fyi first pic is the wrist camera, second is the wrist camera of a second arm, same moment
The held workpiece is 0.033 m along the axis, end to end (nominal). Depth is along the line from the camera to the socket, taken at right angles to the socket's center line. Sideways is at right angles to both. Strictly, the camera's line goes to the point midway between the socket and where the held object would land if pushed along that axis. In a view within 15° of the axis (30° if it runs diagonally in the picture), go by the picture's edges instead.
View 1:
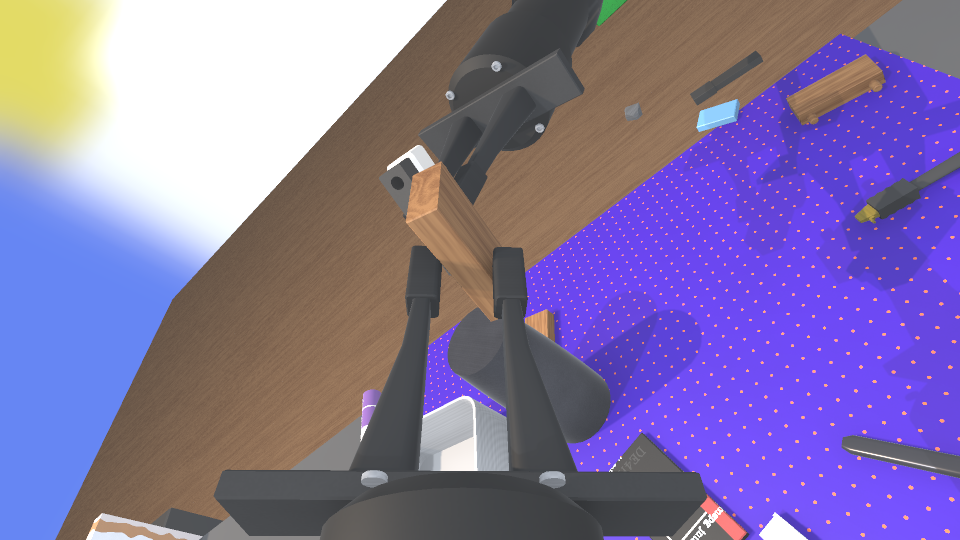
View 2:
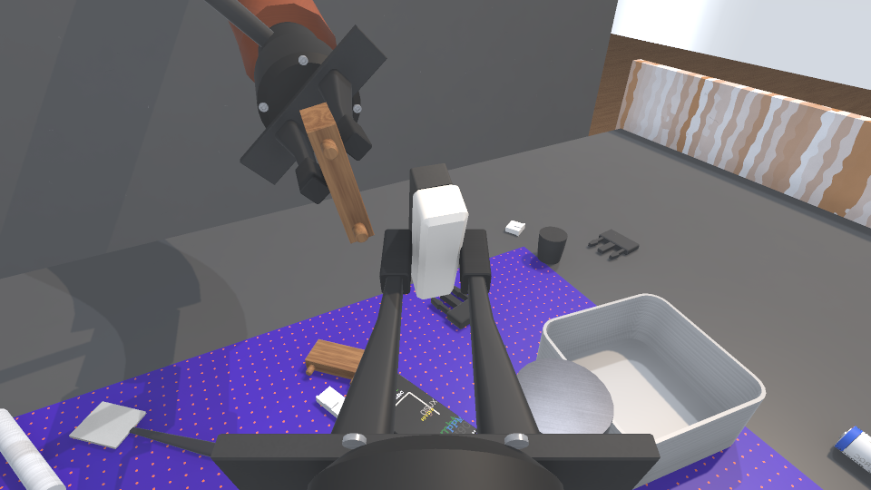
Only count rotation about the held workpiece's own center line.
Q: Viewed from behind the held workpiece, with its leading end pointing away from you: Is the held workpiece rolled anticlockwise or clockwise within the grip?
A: anticlockwise
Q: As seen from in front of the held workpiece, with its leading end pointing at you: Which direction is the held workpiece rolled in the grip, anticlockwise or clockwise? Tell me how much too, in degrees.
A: 31° clockwise
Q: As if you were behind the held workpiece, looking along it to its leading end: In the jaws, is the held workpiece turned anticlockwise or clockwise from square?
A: anticlockwise
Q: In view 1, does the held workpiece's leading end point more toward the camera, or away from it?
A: away
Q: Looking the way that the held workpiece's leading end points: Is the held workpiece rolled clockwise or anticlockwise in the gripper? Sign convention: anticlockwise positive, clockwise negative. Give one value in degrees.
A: 31
